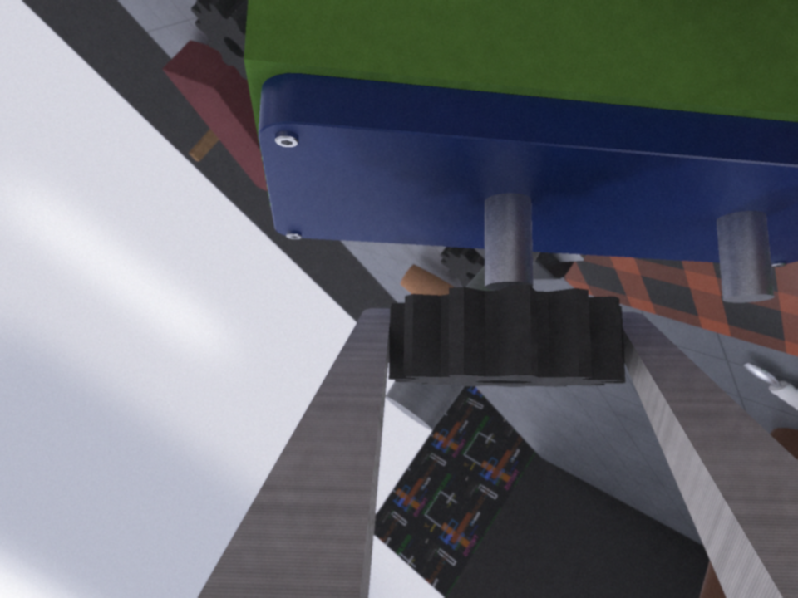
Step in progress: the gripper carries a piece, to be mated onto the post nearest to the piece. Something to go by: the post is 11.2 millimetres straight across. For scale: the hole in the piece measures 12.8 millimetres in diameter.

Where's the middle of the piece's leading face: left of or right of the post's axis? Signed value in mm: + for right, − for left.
-1.5
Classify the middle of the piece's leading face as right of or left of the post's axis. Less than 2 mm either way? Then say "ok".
ok
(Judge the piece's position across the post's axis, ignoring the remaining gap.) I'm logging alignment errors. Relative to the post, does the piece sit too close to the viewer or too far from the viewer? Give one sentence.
It sits too close to the viewer.
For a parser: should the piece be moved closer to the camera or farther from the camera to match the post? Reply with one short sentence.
It should be moved farther from the camera.
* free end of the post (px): [509, 286]
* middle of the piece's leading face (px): [502, 308]
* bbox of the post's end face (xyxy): [485, 281, 533, 291]
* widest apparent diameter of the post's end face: 48 px
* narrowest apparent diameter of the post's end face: 10 px
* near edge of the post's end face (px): [509, 281]
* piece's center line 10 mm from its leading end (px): [503, 351]
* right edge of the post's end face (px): [533, 286]
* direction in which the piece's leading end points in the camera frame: [0.02, -0.98, 0.18]
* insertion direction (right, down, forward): [0.02, -0.98, 0.19]
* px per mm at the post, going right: 4.3
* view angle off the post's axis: 78°
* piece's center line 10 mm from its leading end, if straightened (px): [503, 351]
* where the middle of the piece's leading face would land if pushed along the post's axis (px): [502, 284]
